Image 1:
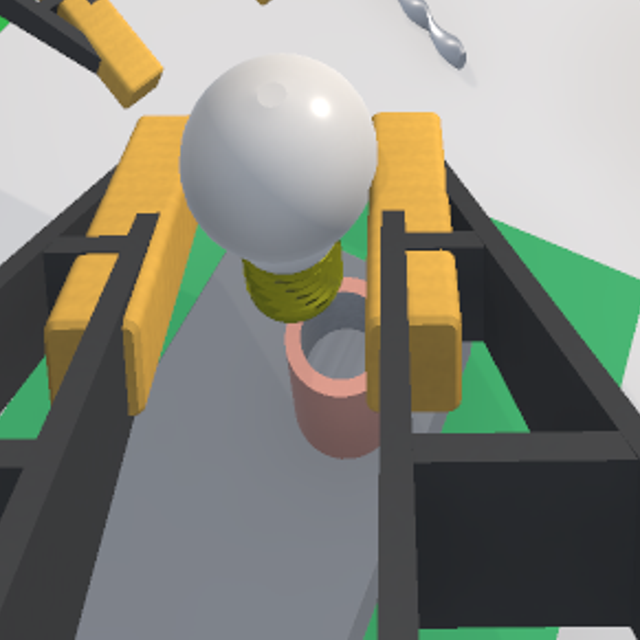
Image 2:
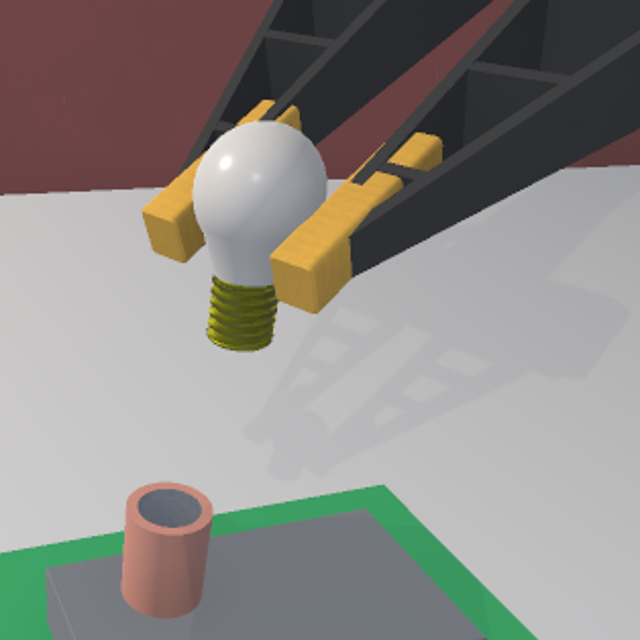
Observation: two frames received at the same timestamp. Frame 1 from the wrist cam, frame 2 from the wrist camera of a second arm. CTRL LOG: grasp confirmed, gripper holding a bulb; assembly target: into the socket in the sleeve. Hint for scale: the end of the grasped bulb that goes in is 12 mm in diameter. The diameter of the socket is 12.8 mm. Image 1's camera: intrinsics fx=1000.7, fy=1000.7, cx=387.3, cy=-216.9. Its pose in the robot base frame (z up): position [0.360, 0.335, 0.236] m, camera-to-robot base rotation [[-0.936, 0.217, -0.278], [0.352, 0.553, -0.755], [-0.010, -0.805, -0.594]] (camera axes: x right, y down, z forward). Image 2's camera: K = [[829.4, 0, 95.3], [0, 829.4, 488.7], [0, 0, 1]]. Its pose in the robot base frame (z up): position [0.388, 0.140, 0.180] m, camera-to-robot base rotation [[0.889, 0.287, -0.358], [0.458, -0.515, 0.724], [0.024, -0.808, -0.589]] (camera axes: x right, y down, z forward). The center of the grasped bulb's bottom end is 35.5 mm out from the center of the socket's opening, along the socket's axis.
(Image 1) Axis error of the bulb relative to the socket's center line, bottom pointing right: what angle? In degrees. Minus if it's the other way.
0
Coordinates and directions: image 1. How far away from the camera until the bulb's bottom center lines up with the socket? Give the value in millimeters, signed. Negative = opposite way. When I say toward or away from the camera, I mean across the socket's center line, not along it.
9
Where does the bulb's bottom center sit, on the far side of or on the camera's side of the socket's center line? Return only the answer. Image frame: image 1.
Camera's side
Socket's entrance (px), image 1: (342,334)
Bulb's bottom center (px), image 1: (294,275)
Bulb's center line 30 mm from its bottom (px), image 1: (276,128)
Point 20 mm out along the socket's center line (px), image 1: (337,265)
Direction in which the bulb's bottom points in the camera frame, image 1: [0.01, 0.80, 0.59]
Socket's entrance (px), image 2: (169,507)
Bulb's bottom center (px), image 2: (239,337)
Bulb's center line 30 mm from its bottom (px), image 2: (263,161)
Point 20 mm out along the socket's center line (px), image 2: (177,421)
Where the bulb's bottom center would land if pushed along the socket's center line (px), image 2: (217,498)
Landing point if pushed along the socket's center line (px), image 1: (311,403)
